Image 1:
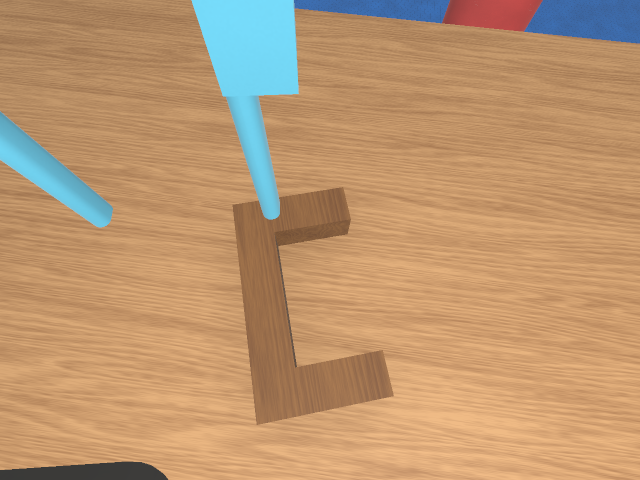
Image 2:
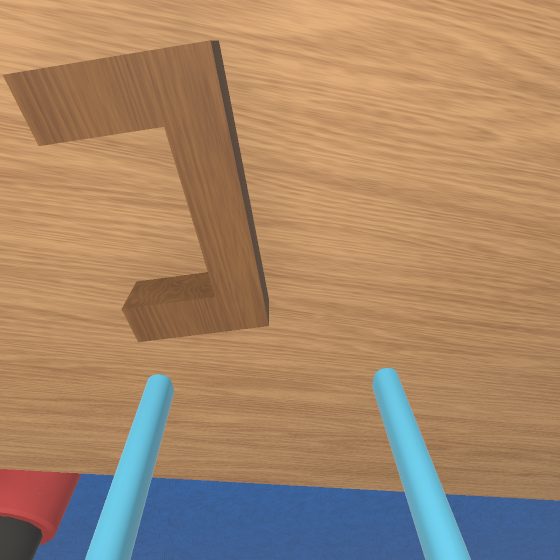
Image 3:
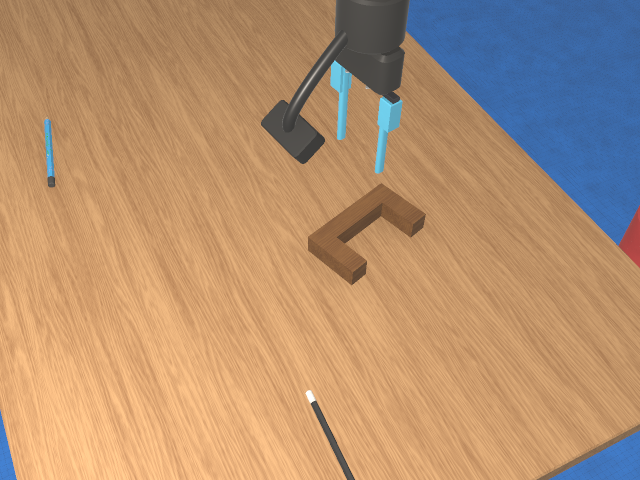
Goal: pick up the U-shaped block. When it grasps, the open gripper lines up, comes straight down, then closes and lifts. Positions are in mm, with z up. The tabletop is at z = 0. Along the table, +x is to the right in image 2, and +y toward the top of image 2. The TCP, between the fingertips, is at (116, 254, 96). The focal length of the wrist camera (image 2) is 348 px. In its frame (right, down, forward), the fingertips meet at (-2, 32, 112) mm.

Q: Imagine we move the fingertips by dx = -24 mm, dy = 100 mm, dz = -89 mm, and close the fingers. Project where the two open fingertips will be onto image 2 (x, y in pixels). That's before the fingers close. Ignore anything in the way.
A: (114, 10) and (288, 10)

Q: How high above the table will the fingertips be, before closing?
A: 8 mm

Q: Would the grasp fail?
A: Yes.

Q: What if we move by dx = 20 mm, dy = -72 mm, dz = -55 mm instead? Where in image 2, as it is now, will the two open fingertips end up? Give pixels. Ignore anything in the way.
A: (251, 386) and (363, 383)

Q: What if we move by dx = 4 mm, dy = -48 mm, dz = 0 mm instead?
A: (204, 462) and (364, 456)

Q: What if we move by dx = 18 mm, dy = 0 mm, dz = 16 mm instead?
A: (225, 425) and (447, 417)
